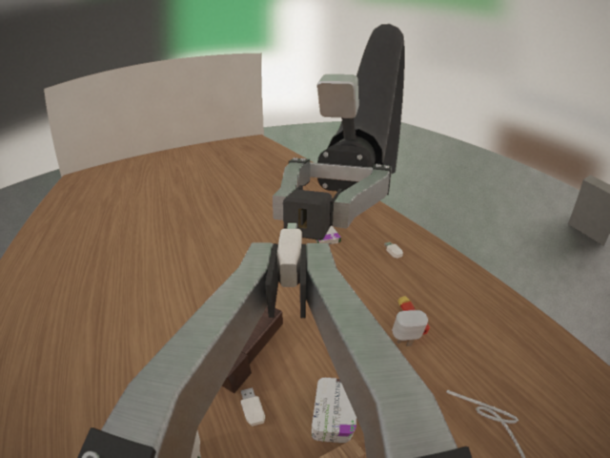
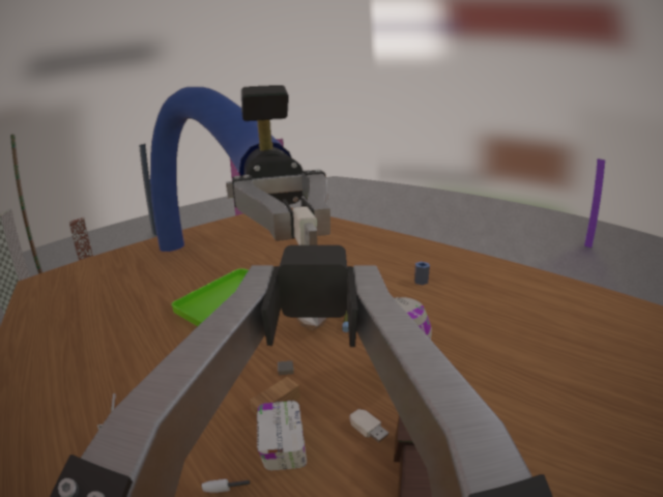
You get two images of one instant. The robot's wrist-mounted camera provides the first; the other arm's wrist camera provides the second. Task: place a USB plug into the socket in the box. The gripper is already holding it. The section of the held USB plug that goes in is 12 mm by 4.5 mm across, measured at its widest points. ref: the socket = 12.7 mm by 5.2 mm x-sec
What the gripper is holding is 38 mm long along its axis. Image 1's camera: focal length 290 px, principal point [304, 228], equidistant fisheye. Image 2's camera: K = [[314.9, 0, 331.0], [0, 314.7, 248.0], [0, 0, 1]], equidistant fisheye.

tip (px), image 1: [292, 233]
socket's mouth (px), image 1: [302, 218]
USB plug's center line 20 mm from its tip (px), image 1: [290, 253]
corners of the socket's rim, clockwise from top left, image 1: [298, 208], [306, 209], [306, 228], [298, 227]
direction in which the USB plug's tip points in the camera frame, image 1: [0.01, -0.44, 0.90]
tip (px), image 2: [313, 241]
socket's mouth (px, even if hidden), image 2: [315, 266]
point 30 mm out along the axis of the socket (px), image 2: [318, 239]
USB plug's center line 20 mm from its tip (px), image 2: [304, 228]
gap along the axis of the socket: 24 mm
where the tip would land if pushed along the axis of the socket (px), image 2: [310, 263]
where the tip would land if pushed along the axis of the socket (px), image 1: [306, 216]

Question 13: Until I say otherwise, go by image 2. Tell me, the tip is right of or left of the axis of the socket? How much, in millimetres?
2 mm left

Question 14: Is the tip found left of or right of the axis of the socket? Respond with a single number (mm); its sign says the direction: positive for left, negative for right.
2

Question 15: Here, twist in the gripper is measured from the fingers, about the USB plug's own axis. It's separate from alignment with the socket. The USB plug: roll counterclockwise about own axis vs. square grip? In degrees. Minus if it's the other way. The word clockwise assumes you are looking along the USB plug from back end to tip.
0.0

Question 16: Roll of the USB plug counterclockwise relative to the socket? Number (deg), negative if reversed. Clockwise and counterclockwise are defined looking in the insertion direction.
0.0

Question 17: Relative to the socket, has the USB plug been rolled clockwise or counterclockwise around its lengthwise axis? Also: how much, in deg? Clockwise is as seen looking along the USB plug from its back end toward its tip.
0.0°

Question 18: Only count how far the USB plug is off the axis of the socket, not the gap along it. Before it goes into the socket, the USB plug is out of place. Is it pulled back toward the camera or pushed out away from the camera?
Pulled back

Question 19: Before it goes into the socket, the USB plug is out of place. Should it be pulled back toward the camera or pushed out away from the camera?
Pushed out

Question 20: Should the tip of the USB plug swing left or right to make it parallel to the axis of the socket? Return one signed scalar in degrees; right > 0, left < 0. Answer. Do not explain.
-16.8

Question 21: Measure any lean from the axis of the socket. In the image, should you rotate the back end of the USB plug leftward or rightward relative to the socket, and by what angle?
Rightward, 16.8°

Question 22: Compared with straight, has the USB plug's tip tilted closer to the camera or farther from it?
Closer to the camera.

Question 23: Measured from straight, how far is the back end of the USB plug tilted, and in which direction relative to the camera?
3.5°, away from the camera

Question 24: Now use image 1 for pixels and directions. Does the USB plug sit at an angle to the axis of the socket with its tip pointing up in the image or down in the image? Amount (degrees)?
1.4° up
